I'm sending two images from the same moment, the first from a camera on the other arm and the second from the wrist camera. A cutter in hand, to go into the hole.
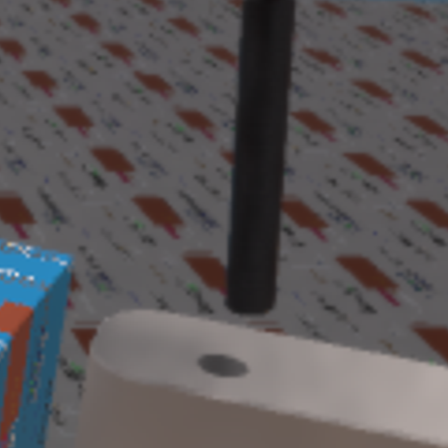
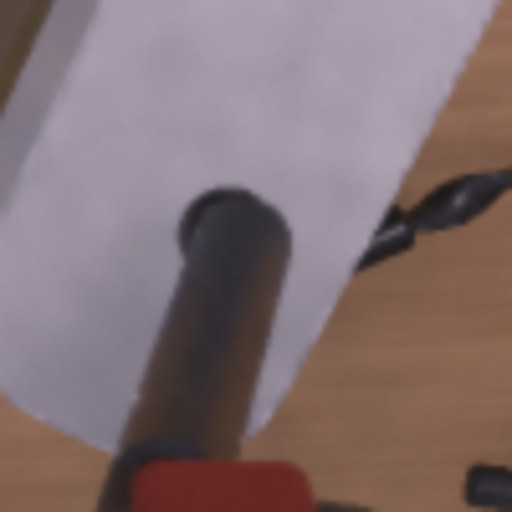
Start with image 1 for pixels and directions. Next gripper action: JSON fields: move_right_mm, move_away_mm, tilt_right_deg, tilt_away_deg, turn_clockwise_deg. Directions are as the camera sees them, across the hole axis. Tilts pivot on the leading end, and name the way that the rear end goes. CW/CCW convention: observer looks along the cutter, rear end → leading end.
{"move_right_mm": -1.7, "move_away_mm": -0.3, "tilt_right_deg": 8, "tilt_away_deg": -7, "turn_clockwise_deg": 0}
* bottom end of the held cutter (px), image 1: (249, 310)
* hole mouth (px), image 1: (222, 365)
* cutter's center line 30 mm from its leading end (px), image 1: (266, 40)
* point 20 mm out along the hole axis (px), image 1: (257, 204)
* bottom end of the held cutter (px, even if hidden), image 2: (244, 241)
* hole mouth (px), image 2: (226, 235)
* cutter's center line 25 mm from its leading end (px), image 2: (190, 414)
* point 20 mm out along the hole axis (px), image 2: (251, 333)
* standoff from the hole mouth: 7.4 mm
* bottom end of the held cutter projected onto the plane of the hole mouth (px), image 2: (235, 209)
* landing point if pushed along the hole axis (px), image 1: (236, 367)

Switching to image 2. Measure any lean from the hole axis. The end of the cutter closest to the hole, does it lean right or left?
It leans right.

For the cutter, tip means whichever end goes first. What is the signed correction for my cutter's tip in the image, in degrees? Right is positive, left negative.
-10°
